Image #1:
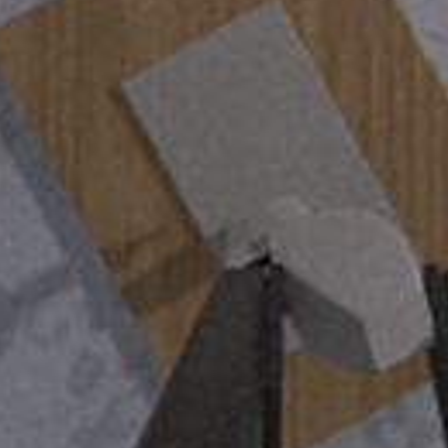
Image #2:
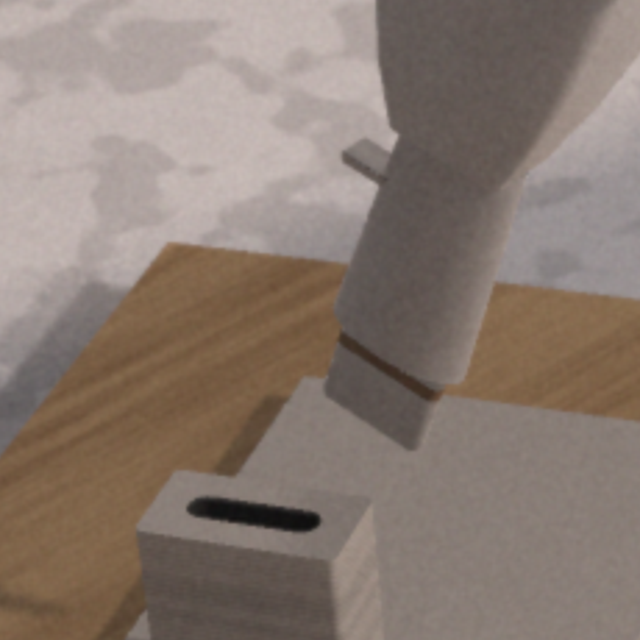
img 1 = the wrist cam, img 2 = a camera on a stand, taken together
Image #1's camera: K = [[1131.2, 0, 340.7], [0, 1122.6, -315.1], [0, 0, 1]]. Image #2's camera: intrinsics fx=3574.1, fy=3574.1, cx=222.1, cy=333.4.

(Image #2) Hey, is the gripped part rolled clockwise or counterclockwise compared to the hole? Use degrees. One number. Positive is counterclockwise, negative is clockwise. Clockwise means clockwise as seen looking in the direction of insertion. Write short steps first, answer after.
Across its tip, its midline runs from (324, 387) to (419, 450)
Matched to the hole, that would run from (317, 394) to (426, 443)
So it's rolled about 14° clockwise
=> -14
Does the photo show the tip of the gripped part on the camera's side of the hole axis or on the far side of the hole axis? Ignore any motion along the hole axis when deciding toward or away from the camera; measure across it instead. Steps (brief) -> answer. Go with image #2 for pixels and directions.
Image #2: tip at (372, 418), hole at (253, 514)
Image #1: tip at (263, 205), hole at (267, 260)
Let g be the gap along the axis, d the offset away from image #2's camera, and s the offset to the right in image #2
s ≈ 8.2 mm
In image #2 it looks 5.3 mm out along the axis: 0.83 g + 0.56 d - 0.01 s = 5.3
In image #1 it looks -1.1 mm across the axis (right is positive): -0.82 d + 0.57 s = -1.1
Solving: g = 1.7 mm, d = 7.0 mm
=> Far side
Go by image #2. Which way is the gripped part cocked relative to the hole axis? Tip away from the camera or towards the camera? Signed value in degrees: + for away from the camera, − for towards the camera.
7
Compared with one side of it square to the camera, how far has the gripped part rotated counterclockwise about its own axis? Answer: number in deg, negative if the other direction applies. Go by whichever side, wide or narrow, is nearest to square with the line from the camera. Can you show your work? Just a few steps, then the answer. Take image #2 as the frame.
Across its tip, its midline runs from (324, 387) to (419, 450)
Square to the camera, that would run from (315, 399) to (428, 438)
So it's rolled about 23° clockwise
=> -23
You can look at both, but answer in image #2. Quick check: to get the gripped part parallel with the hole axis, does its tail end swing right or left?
Left
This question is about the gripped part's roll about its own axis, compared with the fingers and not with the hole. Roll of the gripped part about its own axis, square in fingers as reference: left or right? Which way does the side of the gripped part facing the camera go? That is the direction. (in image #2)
Right
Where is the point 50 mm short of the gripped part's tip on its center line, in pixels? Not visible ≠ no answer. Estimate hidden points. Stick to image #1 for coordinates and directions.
(362, 296)
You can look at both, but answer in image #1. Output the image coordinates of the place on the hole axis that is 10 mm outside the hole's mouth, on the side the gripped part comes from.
(265, 290)
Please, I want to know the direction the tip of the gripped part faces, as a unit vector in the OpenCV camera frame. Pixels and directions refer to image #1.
[-0.33, 0.18, 0.93]
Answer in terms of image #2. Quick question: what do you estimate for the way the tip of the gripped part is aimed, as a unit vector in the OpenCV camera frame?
[-0.23, 0.76, 0.60]
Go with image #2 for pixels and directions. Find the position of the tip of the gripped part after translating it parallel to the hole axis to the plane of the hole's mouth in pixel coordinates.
(374, 441)
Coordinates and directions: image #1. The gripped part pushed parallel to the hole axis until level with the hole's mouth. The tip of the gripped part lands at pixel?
(264, 200)
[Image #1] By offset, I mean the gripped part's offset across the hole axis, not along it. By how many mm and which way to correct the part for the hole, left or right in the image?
1.2 mm right
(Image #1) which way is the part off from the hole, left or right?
left
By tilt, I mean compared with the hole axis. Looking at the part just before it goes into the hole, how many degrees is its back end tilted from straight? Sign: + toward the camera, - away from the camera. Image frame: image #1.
+12°
